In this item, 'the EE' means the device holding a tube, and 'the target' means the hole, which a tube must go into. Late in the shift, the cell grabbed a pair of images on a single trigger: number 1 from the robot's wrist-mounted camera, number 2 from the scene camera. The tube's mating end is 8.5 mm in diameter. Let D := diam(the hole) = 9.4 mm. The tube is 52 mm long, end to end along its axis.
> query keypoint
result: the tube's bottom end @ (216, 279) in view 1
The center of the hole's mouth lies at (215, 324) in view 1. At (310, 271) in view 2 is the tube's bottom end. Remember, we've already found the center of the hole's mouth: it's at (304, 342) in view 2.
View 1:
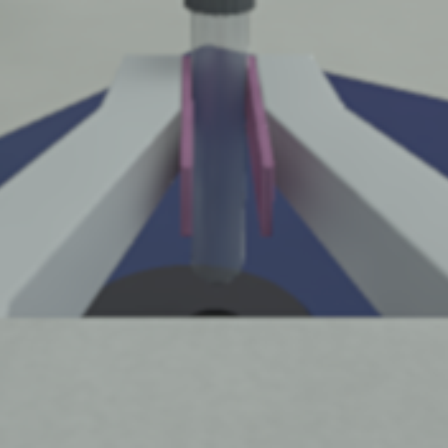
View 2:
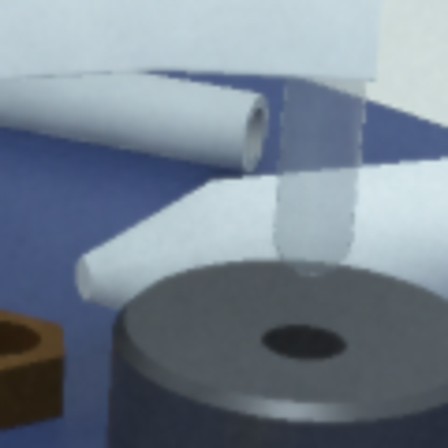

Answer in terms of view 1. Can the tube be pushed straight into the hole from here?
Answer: Yes. It's lined up and straight, so slide it straight in.
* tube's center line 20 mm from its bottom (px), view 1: (218, 165)
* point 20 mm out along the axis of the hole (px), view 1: (216, 214)
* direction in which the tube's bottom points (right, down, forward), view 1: [0.00, 0.94, 0.33]
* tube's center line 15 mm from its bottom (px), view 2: (321, 138)
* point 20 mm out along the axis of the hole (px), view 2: (318, 168)
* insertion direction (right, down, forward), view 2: [-0.06, 0.86, 0.50]
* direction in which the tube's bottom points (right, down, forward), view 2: [-0.06, 0.86, 0.50]
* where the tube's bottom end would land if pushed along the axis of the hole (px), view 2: (304, 343)
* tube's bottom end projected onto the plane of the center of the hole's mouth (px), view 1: (216, 324)
